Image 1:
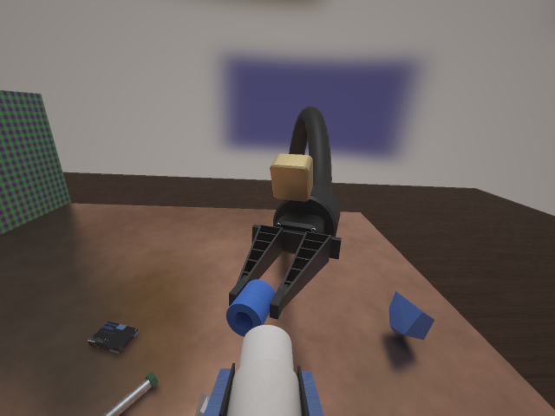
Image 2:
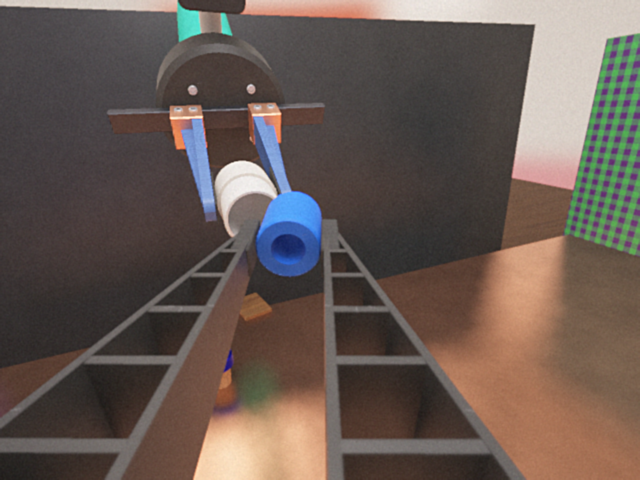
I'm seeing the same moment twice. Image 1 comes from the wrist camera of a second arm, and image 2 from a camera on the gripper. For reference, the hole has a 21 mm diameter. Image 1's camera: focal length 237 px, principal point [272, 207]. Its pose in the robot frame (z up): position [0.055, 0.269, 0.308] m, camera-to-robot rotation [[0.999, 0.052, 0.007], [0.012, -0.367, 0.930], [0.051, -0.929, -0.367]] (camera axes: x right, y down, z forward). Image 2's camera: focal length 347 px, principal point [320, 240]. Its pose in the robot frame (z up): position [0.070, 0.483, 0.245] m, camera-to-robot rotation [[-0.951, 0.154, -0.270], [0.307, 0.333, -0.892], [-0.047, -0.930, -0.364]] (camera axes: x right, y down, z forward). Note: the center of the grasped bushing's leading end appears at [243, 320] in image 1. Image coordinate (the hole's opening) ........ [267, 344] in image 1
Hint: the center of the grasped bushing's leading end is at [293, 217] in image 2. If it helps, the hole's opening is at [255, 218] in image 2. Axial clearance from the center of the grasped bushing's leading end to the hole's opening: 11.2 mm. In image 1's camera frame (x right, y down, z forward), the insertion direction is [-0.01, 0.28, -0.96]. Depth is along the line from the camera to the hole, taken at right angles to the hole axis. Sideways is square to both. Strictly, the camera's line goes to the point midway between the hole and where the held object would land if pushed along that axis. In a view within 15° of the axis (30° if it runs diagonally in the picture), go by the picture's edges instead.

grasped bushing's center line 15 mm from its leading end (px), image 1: [254, 303]
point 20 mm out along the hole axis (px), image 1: [268, 314]
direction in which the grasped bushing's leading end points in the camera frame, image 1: [-0.32, 0.24, -0.92]
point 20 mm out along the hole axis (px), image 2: [263, 240]
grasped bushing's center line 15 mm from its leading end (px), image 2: [290, 235]
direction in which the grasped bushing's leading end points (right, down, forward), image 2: [0.00, -0.45, 0.89]
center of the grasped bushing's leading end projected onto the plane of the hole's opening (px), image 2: [286, 207]
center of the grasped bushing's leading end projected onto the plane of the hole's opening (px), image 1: [240, 338]
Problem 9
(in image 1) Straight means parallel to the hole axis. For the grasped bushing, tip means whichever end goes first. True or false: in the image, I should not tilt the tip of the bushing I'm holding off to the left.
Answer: True
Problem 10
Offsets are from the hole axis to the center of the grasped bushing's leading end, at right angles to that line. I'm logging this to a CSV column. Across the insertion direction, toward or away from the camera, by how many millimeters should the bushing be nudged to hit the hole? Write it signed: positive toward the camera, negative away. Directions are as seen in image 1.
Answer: -2.2
